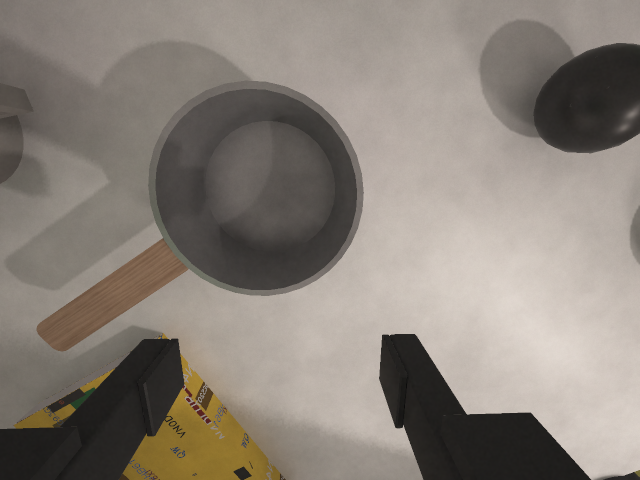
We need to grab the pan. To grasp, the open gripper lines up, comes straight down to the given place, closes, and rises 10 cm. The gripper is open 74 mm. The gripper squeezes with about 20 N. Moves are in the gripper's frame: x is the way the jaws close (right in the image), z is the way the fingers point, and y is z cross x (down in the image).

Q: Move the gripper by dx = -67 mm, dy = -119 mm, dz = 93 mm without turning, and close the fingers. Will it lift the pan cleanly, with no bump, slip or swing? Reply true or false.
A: false

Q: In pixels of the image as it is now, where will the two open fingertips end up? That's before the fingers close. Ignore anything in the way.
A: [108, 77] and [239, 79]

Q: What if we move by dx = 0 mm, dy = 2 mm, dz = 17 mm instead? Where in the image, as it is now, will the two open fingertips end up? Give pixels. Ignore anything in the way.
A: [199, 339] and [370, 336]

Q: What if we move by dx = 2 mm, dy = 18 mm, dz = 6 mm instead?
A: [198, 390] and [379, 385]

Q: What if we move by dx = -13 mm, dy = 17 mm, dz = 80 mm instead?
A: [218, 302] and [330, 301]

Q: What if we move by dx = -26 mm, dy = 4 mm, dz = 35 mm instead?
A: [159, 322] and [311, 319]
